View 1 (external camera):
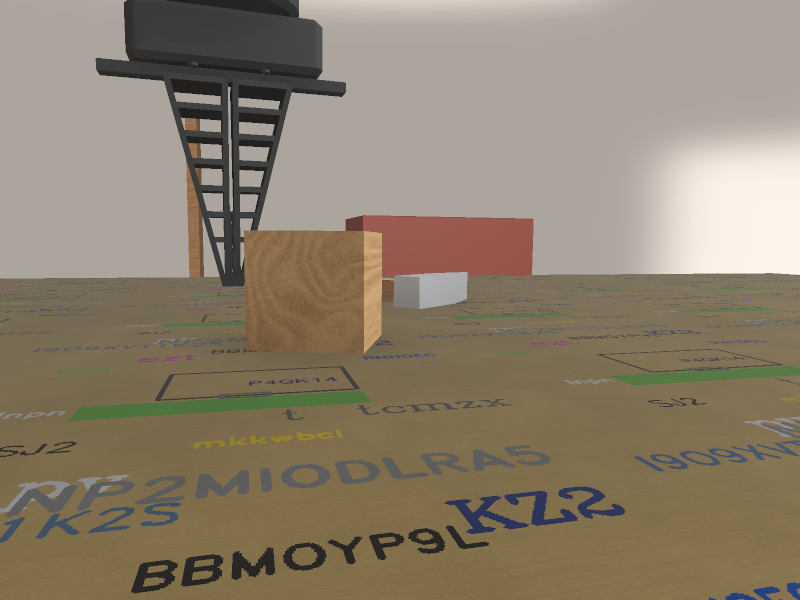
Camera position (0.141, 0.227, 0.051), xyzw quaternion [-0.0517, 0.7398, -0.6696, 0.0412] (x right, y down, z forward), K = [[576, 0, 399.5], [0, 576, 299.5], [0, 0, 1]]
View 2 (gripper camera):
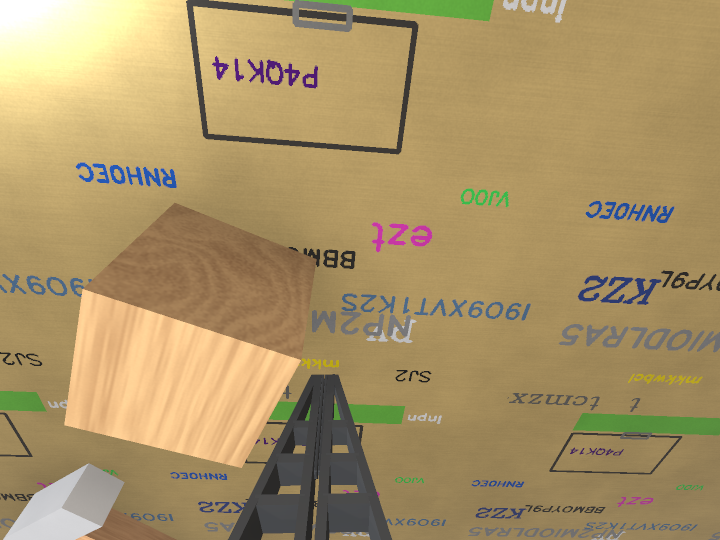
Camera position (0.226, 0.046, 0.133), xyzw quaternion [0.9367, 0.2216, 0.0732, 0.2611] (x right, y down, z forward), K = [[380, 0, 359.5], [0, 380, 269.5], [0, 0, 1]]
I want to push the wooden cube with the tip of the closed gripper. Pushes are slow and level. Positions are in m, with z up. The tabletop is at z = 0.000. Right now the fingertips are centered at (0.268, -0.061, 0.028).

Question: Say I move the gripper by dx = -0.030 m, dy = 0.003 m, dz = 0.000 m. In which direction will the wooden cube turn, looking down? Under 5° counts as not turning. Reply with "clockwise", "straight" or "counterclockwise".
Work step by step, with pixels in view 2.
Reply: The push goes from (325, 378) to (254, 349).
In view 2, it goes mostly left.
The center of mass is at (207, 331).
The push's line passes through the center of mass.
Pushing left, through the center of mass, slides it with almost no turn.
Answer: straight

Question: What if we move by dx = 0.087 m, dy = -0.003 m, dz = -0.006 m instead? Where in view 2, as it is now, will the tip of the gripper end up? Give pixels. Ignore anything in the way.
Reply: (492, 428)

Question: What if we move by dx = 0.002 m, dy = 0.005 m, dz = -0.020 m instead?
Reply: (337, 338)

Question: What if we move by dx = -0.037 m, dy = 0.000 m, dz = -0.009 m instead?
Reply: (240, 332)

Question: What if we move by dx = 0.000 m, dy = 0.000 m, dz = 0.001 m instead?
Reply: (324, 380)

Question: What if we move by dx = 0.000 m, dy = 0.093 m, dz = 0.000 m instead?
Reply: (460, 169)

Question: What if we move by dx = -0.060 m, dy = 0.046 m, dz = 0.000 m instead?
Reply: (205, 218)
